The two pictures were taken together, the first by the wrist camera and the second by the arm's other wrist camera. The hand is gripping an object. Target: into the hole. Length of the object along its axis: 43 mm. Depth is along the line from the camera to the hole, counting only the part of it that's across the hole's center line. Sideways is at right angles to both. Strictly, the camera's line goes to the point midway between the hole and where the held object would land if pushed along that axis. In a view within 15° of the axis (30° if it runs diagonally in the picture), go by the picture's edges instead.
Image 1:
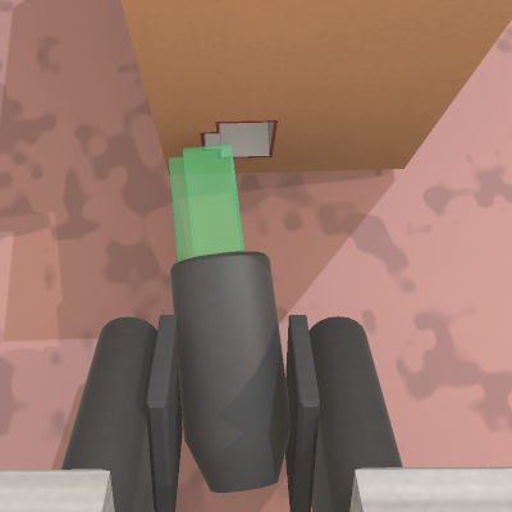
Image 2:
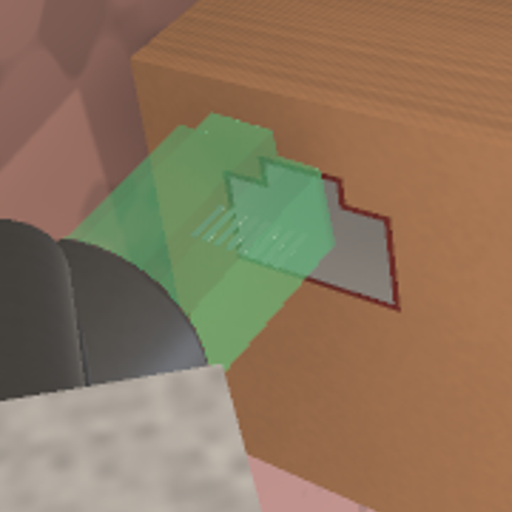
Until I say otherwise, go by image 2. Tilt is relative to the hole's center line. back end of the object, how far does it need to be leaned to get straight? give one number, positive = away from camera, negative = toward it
-6°

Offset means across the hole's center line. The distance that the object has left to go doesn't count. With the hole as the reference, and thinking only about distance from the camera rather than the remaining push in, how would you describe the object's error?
Closer to the camera than the target

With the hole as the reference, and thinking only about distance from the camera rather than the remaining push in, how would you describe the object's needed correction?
Further from the camera

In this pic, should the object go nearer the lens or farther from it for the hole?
Farther

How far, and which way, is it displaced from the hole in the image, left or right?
5.3 mm left

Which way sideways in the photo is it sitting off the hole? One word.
left

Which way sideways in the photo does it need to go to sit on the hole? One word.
right
